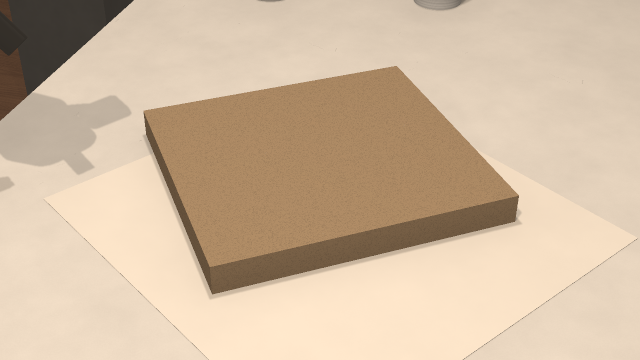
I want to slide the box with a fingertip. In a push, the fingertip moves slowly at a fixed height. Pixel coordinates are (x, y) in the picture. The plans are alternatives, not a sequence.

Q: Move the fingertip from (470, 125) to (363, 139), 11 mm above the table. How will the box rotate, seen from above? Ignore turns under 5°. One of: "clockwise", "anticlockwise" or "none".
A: anticlockwise

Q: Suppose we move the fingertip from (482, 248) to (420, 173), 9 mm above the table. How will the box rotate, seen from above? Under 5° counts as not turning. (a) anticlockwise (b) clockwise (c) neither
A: a

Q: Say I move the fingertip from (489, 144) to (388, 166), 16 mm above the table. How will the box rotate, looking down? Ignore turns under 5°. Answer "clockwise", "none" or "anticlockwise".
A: clockwise

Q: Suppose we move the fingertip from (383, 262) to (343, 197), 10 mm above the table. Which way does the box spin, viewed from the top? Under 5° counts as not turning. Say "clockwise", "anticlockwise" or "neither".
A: neither

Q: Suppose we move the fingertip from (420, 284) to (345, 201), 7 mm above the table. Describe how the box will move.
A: It slides along with almost no turn.

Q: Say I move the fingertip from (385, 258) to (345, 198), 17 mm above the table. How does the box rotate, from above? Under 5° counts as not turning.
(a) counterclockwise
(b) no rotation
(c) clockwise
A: b
